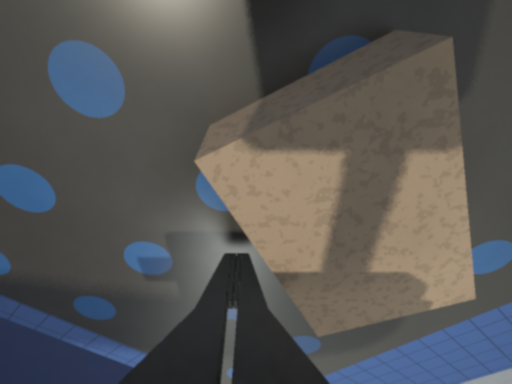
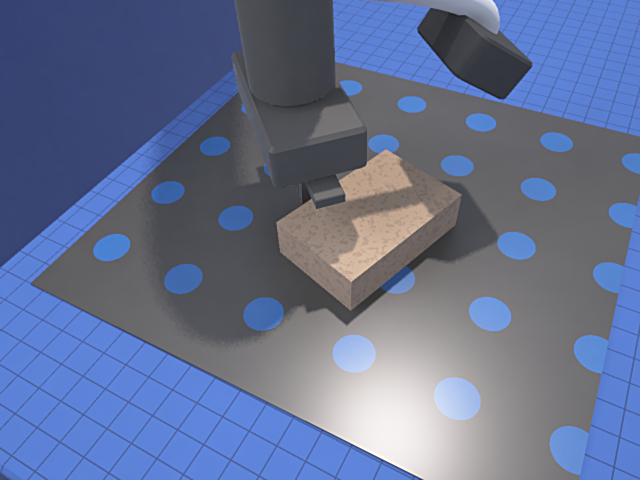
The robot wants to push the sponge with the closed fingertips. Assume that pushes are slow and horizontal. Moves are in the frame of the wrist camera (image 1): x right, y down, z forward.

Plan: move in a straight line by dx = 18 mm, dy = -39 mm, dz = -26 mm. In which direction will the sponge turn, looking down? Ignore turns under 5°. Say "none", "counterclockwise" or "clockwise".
clockwise

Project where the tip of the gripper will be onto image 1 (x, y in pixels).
(287, 156)

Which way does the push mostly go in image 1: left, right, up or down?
up

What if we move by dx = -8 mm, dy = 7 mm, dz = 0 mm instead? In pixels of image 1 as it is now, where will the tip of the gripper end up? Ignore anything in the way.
(218, 274)
